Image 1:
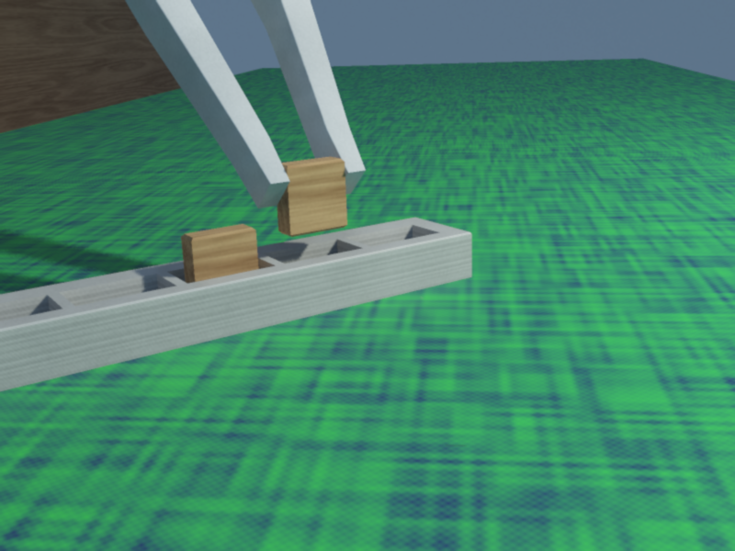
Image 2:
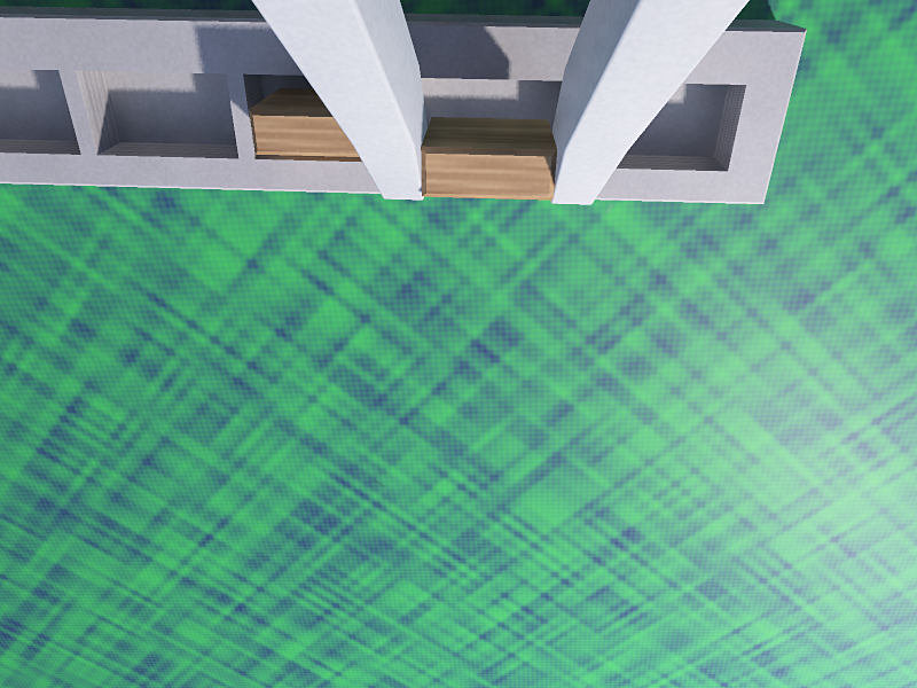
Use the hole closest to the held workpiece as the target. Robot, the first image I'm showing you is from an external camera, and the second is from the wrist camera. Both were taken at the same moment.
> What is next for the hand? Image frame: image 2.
It's lined up and straight, so slide it straight in.

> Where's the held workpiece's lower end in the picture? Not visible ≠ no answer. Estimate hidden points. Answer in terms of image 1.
[313, 230]

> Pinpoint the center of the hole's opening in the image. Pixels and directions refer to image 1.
[312, 250]

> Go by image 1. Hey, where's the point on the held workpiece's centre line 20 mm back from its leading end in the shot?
[309, 165]

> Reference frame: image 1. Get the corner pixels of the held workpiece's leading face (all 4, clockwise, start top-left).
[282, 233], [333, 224], [343, 227], [291, 236]

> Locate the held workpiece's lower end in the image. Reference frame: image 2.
[489, 139]

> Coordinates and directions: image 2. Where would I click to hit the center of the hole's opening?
[490, 123]

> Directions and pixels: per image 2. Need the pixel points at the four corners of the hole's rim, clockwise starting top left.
[413, 77], [569, 81], [562, 167], [415, 163]

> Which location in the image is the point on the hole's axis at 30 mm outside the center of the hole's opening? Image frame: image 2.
[488, 171]

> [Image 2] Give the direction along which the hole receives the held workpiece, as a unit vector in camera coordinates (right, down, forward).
[0.05, -0.51, 0.86]

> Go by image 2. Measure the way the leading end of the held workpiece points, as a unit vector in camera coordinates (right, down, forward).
[0.05, -0.50, 0.86]

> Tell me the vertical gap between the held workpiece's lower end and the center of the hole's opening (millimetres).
6.7 mm

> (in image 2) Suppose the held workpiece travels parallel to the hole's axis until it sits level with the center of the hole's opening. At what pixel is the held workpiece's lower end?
[489, 130]

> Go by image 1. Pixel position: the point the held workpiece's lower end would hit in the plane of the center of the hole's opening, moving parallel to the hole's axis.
[314, 251]

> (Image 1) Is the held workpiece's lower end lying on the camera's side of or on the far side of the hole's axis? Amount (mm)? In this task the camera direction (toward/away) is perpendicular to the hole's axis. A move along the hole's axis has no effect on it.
Camera's side, 1.1 mm
